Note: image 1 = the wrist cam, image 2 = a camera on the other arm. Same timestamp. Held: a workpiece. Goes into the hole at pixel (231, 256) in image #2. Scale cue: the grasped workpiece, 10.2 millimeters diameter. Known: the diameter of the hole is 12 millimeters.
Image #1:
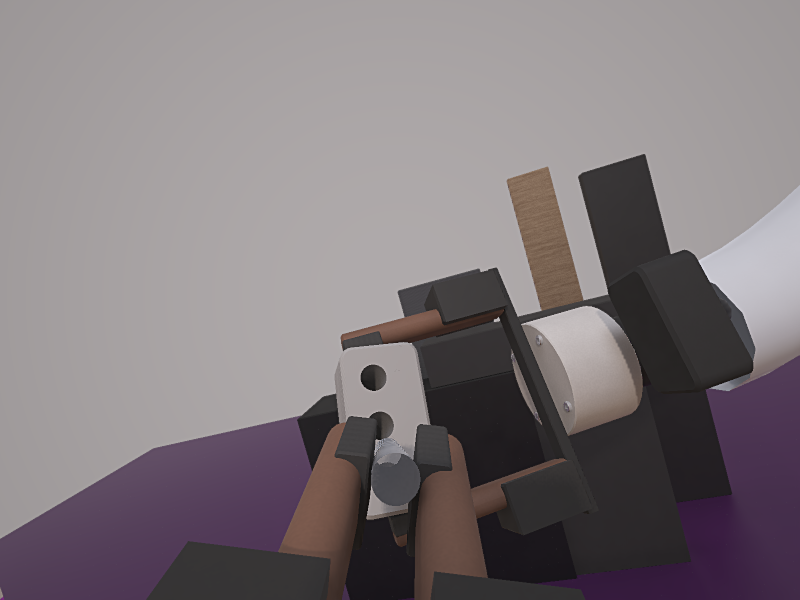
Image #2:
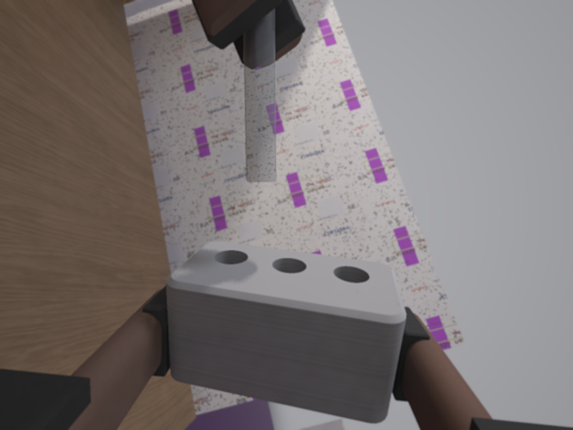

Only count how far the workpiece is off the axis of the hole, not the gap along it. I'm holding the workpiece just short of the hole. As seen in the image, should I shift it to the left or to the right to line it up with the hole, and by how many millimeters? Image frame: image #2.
To the left, 9.7 mm

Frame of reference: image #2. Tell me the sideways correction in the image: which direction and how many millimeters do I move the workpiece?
Left, 9.7 mm

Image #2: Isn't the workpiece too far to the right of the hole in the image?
Yes

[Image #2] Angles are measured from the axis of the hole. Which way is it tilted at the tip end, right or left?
right

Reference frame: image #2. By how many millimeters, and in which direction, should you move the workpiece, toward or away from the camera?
0.7 mm toward the camera

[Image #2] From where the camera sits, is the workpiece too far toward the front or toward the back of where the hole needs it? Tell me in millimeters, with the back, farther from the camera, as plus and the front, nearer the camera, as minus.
+0.7 mm

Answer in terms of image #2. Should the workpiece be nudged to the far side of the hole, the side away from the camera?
No

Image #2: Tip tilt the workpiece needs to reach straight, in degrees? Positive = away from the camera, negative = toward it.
+11°
